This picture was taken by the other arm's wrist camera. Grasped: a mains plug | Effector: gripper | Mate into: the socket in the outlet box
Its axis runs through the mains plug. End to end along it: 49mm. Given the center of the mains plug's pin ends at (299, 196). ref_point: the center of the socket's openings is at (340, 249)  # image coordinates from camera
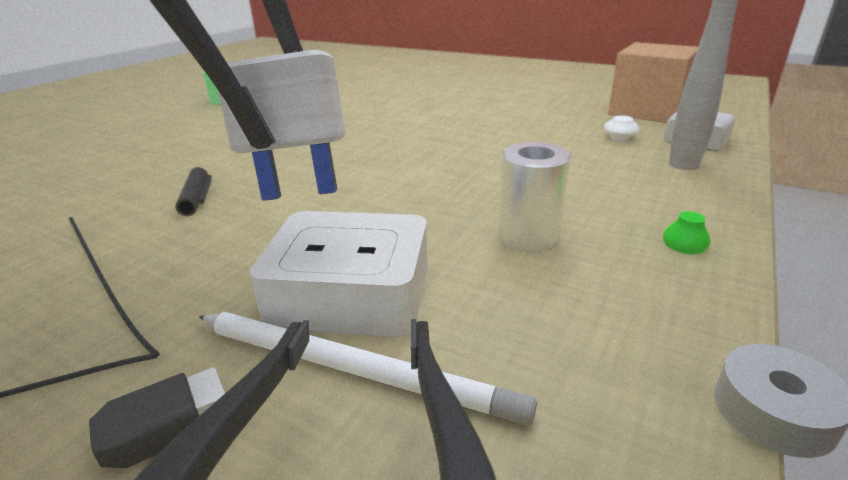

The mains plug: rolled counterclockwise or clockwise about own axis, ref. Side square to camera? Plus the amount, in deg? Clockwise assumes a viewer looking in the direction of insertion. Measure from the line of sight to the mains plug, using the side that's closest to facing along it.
20.5° clockwise
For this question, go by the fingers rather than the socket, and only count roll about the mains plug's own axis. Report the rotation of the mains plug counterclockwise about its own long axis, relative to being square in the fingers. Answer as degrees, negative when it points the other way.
20.4
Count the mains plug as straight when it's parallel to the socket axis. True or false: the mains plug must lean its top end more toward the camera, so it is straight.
True
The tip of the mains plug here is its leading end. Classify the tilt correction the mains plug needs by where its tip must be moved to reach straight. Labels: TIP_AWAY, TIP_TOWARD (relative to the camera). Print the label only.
TIP_AWAY
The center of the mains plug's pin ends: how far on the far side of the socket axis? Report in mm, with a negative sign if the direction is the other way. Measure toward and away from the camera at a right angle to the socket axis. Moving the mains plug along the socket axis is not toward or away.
-5.2
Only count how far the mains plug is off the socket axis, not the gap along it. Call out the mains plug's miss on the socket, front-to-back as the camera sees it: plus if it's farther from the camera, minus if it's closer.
-5.2 mm
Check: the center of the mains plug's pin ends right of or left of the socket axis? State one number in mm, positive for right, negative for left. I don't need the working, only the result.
-12.6
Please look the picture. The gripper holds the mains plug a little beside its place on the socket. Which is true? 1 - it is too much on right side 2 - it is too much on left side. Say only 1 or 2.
2
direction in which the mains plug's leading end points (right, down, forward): [0.12, 0.96, 0.25]
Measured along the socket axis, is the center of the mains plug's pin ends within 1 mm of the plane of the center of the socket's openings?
no
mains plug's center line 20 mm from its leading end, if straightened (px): (291, 145)
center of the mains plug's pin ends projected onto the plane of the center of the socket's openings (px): (310, 260)
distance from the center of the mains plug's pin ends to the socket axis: 13.6 mm
